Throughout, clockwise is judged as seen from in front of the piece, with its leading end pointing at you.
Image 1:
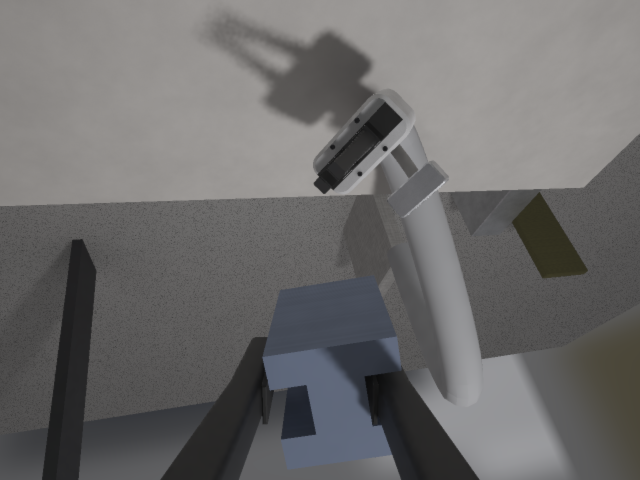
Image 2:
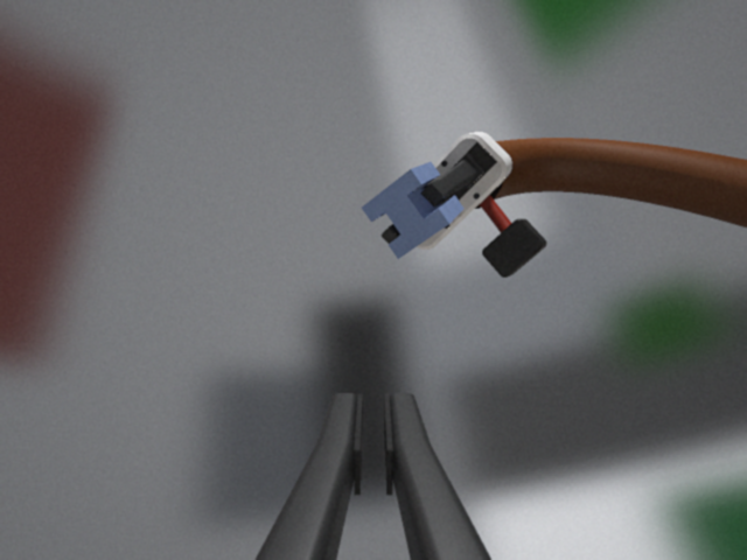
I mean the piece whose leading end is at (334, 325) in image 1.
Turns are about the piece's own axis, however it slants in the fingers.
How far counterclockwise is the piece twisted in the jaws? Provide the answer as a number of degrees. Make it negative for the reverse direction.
-10
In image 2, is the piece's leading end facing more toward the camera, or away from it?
toward
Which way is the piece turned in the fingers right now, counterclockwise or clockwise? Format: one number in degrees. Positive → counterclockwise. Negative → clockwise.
-10
